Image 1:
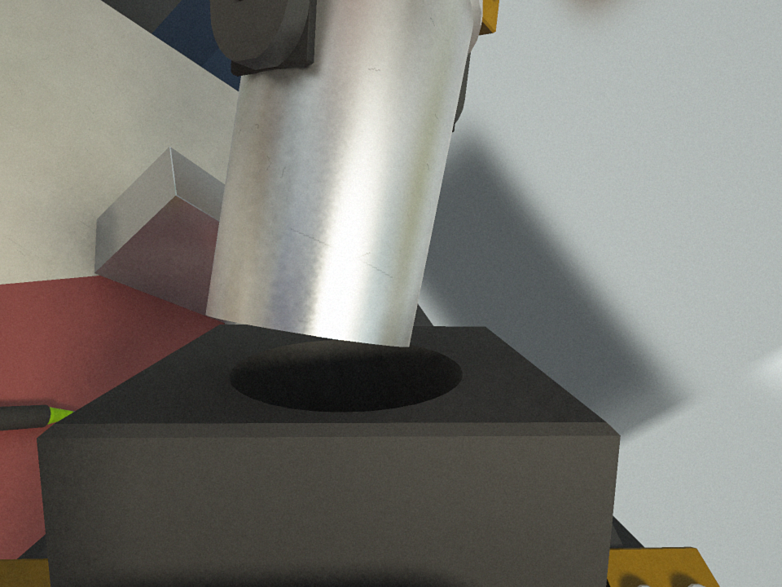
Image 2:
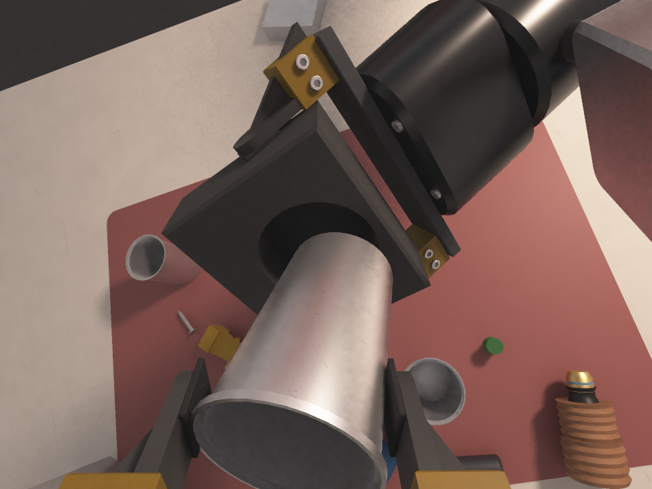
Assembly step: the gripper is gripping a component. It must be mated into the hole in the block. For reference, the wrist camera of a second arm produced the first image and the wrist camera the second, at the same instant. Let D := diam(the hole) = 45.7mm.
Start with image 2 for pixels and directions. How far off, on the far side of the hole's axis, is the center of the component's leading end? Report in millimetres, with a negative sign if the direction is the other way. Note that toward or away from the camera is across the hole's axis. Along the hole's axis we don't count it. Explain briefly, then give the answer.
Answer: Image 2: tip at (341, 275), hole at (318, 255)
Image 1: tip at (311, 330), hole at (349, 366)
Let g be the gap along the axis, d the offset away from image 2's camera, and s the offset to the right in image 2
s ≈ 8.0 mm
In image 2 it looks 7.4 mm out along the axis: 0.62 g + 0.79 d - 0.04 s = 7.4
In image 1 it looks 6.8 mm out along the axis: 0.95 g + 0.17 d - 0.24 s = 6.8
Solving: g = 8.6 mm, d = 3.0 mm
Final answer: +3.0
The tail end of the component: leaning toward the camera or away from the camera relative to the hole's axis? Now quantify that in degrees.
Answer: Toward, 1 degree
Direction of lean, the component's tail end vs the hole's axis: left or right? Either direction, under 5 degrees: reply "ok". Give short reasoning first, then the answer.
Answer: Tip at (341, 275)
50 mm back along its center line: (302, 400)
If it were straight, that would be at (351, 406)
The difference has a component of 49.2 px left
At about 3.96 px/mm, that's 49.2 / 3.96 = 12.4 mm
Its tail end leans asin(12.4 / 50) = 14° that way, so its tip points right
Final answer: Left
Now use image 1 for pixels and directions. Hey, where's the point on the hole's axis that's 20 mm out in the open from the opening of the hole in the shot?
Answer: (349, 268)
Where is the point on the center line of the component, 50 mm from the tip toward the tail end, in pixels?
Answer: (355, 77)
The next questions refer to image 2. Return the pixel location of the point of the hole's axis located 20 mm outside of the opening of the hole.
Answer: (318, 292)
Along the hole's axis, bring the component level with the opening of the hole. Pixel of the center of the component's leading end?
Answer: (340, 260)
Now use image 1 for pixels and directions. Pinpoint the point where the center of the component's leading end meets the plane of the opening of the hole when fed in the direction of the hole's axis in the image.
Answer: (311, 374)
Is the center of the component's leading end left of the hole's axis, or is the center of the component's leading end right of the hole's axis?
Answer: Left
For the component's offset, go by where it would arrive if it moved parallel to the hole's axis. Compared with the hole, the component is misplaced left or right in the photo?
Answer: Left
